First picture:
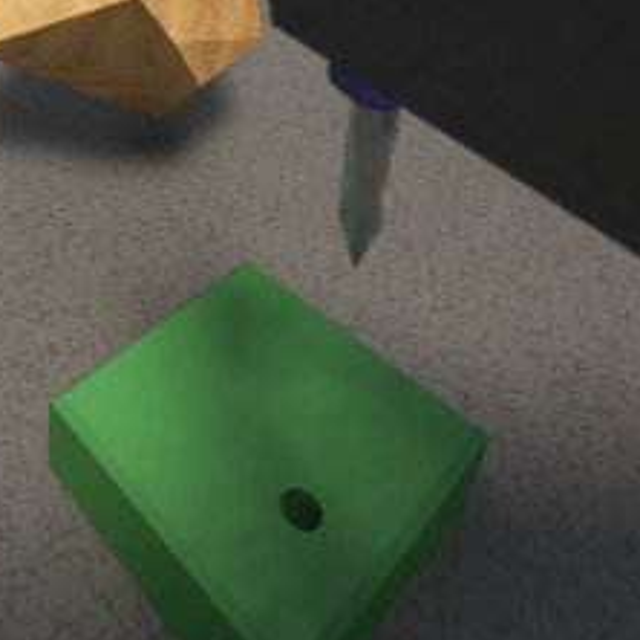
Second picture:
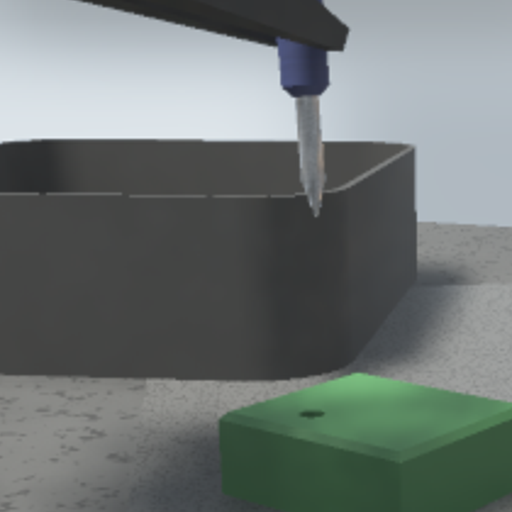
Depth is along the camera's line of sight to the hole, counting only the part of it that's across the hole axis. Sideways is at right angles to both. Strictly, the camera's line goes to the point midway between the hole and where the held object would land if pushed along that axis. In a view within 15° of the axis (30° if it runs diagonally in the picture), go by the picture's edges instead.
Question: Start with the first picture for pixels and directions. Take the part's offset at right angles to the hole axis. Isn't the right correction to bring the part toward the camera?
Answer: Yes

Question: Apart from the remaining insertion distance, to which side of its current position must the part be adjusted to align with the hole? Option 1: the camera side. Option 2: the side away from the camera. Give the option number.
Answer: 1

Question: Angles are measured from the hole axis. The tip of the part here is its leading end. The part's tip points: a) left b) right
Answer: b

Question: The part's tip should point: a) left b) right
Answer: a

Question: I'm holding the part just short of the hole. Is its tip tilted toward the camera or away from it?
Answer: Away from the camera.
